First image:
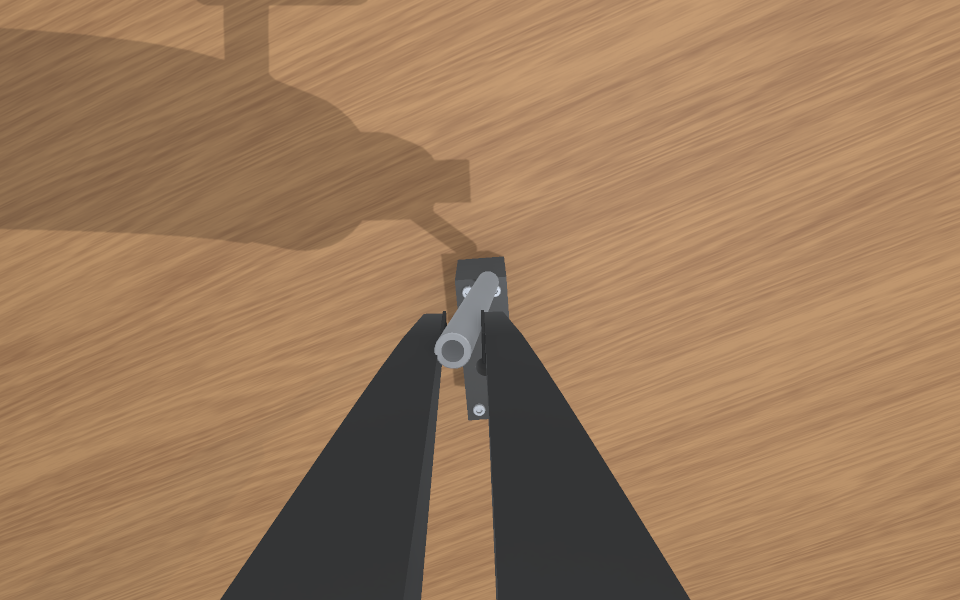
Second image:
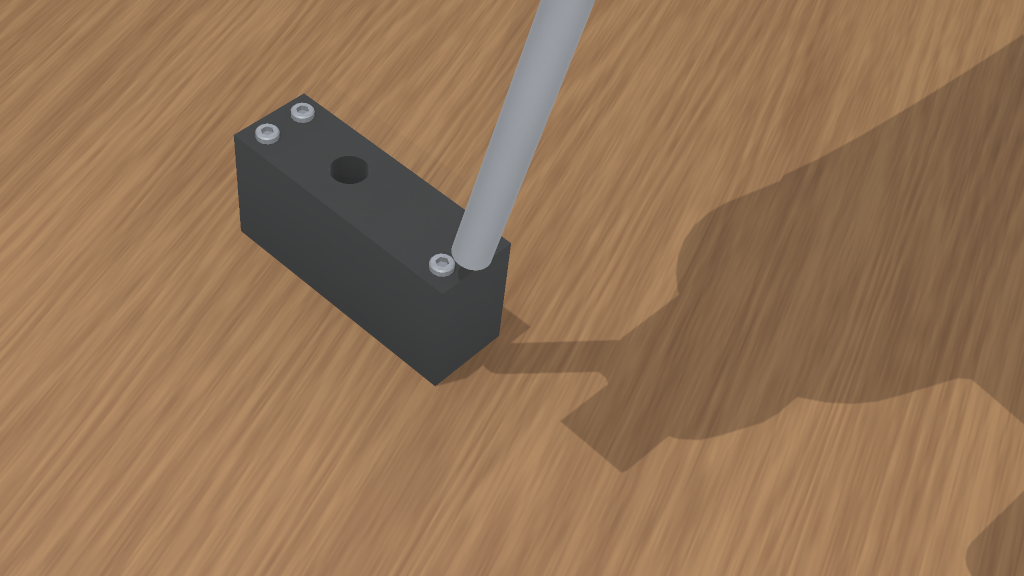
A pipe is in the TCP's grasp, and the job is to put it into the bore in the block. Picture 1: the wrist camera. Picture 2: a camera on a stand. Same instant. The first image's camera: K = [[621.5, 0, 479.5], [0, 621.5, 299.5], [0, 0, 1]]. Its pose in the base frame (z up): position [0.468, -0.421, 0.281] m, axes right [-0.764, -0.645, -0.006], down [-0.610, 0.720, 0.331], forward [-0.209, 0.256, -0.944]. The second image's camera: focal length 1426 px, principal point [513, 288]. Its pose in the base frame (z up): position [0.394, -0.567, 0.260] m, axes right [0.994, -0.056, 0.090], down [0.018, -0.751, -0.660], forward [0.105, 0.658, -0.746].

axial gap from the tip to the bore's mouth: 7.4 mm
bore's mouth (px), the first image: [486, 366]
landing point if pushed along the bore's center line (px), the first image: [487, 276]
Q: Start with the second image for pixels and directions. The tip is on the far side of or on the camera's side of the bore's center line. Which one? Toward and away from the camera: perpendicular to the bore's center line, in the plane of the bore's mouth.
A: camera's side
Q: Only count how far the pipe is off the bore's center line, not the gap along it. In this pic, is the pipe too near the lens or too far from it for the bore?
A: Too near
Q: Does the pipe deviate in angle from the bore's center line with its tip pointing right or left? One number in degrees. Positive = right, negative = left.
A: -10
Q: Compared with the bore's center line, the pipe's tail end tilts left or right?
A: right
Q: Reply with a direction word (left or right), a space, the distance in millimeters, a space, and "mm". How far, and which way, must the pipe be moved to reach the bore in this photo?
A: left 27.7 mm
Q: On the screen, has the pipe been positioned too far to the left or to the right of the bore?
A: It has been positioned too far to the right.
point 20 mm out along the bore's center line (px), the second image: [349, 103]
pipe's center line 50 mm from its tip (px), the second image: [535, 86]
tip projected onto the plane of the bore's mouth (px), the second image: [469, 276]
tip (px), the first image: [488, 282]
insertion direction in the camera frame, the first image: [0.01, -0.33, 0.94]
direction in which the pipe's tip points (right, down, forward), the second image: [-0.26, 0.60, 0.76]
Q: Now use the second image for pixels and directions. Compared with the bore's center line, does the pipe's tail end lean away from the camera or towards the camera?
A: towards
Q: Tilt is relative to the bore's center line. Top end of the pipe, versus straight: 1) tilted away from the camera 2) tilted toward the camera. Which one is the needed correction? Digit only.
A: 1
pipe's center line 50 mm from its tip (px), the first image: [476, 305]
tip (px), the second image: [471, 253]
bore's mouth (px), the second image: [349, 169]
